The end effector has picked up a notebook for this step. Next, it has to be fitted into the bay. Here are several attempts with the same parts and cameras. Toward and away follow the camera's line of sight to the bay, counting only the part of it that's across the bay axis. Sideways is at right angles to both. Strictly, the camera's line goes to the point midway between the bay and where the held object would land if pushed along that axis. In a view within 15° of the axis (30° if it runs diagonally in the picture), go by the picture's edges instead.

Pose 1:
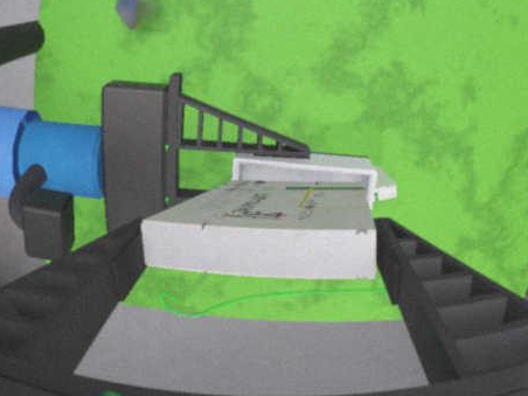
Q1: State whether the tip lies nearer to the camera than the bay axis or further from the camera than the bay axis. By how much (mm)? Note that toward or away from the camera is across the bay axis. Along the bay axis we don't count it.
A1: 0.6 mm further

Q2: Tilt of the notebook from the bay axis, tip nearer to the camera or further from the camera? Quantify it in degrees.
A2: 13° further

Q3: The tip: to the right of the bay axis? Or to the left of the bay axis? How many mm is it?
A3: 4.1 mm left

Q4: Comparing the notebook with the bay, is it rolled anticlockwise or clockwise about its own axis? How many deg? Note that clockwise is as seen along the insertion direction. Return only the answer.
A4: 7° anticlockwise
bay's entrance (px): (303, 186)
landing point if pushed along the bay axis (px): (297, 187)

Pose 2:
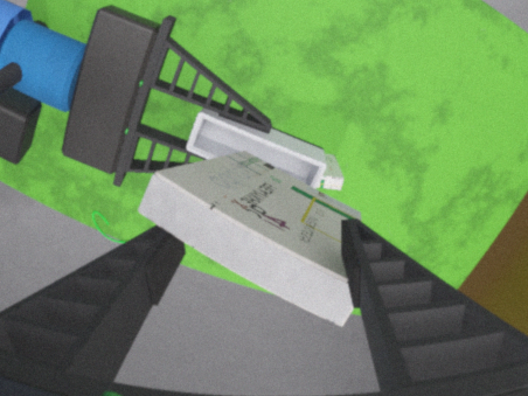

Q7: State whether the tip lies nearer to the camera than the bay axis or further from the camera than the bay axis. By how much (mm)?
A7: 7.4 mm further

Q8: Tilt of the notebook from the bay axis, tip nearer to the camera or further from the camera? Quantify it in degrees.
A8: 16° further

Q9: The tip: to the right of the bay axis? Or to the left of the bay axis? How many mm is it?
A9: 27.3 mm right

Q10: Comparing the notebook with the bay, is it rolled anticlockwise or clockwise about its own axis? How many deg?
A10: 3° clockwise
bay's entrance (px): (255, 157)
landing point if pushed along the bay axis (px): (296, 173)

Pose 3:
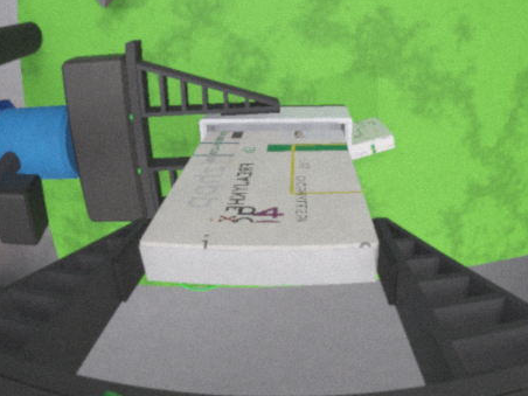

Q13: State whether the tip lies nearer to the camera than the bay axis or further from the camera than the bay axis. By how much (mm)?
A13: 0.0 mm

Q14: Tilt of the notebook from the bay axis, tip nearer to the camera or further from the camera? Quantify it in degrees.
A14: 0°

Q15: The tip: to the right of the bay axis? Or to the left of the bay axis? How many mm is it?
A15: 0.0 mm

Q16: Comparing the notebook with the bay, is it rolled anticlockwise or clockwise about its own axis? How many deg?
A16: 0°
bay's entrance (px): (275, 142)
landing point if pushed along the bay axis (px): (275, 142)

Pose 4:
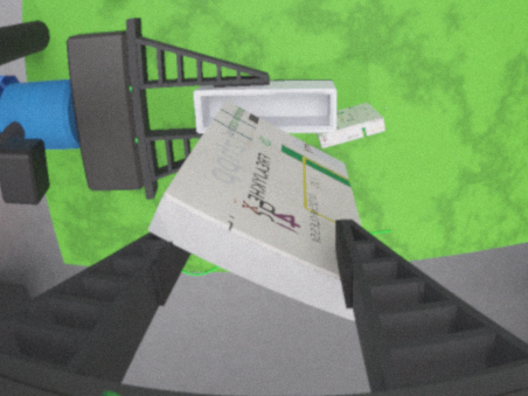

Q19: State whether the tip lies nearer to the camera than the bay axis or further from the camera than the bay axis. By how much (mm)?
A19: 10.2 mm further

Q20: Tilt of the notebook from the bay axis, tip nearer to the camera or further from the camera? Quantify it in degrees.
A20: 0°

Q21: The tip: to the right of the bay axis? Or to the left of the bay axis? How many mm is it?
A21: 12.7 mm right

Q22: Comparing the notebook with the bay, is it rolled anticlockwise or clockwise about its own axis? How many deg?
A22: 31° clockwise
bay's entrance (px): (264, 111)
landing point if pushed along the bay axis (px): (281, 131)

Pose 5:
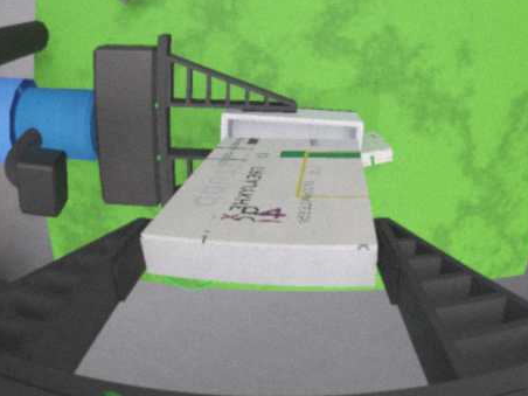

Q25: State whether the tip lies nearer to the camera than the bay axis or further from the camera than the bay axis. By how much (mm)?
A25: 0.9 mm further

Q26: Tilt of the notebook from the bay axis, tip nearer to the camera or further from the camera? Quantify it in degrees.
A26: 0°

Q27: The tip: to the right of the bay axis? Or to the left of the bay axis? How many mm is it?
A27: 0.2 mm right

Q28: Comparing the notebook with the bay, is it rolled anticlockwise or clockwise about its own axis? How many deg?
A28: 5° anticlockwise
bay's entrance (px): (291, 139)
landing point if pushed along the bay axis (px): (291, 141)

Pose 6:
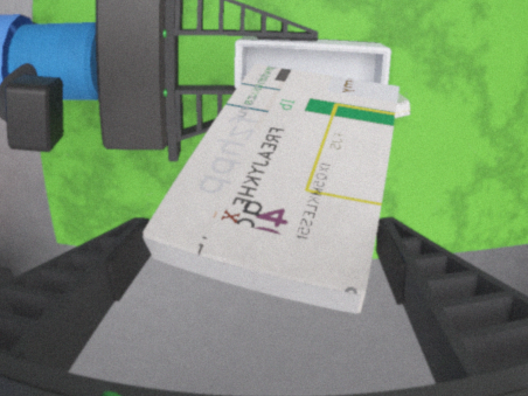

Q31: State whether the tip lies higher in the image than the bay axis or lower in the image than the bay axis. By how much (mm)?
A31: 6.7 mm lower

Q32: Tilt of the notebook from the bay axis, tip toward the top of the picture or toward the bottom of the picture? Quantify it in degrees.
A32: 21° up

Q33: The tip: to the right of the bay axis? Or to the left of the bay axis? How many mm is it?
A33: 5.6 mm right

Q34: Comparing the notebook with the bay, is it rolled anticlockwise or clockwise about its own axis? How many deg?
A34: 1° clockwise
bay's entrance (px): (312, 68)
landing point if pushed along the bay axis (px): (322, 79)

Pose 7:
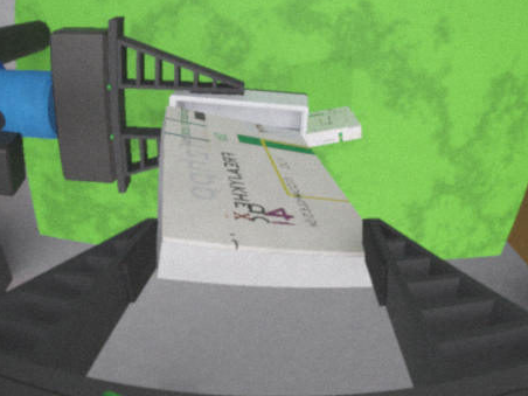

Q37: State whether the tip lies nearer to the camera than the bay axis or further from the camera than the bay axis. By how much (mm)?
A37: 4.8 mm nearer

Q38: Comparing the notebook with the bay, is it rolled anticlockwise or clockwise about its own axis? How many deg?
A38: 13° clockwise
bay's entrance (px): (236, 122)
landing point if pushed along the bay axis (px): (238, 115)

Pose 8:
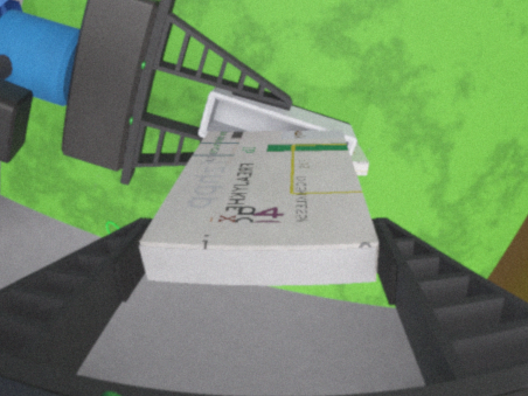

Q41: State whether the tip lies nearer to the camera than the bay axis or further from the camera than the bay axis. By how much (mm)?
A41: 3.5 mm further

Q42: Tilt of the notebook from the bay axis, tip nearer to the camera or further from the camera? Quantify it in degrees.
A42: 0°

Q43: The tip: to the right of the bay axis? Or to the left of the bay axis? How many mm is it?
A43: 0.6 mm left

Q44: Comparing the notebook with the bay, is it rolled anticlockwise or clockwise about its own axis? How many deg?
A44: 19° anticlockwise
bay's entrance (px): (277, 137)
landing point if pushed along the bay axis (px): (275, 143)
